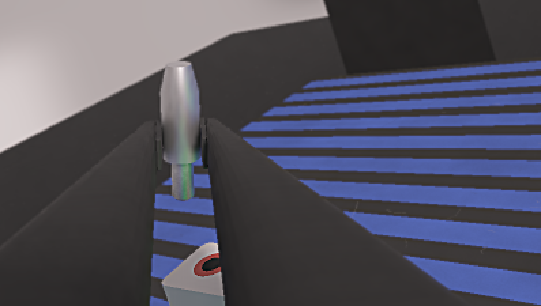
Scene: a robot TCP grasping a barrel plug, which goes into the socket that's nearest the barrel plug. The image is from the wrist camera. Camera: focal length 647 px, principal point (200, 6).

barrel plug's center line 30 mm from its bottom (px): (179, 83)
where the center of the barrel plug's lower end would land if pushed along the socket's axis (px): (208, 265)
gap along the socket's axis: 19.3 mm
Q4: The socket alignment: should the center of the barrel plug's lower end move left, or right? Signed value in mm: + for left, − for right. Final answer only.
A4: -1.2
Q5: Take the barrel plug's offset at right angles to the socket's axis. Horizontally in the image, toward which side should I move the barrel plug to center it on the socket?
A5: The right.
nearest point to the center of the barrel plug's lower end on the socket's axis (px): (188, 196)
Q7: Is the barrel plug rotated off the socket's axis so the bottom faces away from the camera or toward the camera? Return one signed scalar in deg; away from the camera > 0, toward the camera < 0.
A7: 6
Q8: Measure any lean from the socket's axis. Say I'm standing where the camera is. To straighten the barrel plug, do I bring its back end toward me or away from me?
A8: Away
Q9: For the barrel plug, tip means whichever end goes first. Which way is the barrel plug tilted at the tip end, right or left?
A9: Left
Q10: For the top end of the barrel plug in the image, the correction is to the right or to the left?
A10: left
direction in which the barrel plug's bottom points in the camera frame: [0.03, 0.99, 0.15]
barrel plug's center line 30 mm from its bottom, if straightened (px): (144, 88)
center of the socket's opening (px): (212, 264)
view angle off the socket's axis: 64°
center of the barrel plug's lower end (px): (183, 197)
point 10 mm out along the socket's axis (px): (199, 229)
